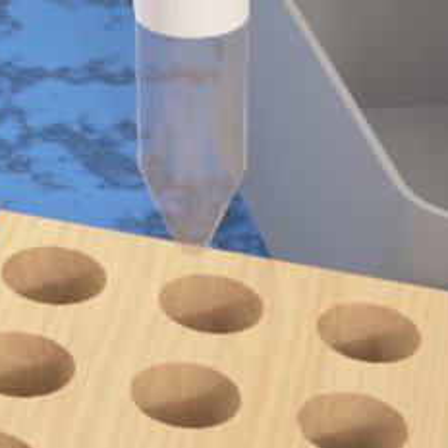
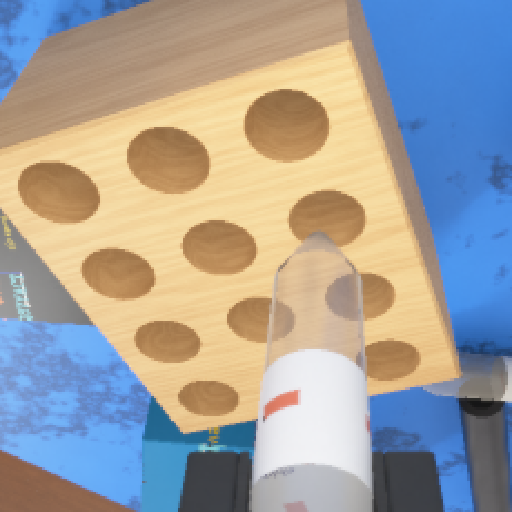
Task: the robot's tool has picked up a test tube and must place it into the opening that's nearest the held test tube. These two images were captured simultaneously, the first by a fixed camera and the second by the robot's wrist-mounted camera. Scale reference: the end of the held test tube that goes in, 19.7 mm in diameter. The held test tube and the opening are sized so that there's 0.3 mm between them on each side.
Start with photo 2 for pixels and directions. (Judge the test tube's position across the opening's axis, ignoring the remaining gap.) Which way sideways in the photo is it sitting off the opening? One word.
left
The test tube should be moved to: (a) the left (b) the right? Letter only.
b
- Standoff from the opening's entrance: 11.8 mm
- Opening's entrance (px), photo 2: (327, 220)
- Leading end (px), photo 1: (192, 249)
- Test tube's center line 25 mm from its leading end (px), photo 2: (316, 307)
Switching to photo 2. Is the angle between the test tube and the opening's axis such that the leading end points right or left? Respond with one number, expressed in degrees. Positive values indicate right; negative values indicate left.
1
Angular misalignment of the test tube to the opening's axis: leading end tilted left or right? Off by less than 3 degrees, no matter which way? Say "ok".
ok
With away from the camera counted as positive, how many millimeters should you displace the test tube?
4.3 mm
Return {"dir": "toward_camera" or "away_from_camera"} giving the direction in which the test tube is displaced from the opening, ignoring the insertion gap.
{"dir": "toward_camera"}
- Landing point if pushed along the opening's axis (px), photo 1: (186, 301)
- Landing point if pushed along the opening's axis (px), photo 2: (318, 208)
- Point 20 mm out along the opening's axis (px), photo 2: (329, 275)
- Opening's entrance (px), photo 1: (211, 303)
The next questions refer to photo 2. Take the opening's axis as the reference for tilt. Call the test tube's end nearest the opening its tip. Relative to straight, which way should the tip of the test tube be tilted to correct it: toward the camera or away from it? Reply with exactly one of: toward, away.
toward
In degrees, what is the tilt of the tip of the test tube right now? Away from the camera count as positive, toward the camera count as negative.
+6°
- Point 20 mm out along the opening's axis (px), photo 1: (223, 213)
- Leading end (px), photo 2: (318, 239)
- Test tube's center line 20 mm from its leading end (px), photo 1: (192, 153)
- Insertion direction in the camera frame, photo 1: [-0.12, 0.75, 0.65]
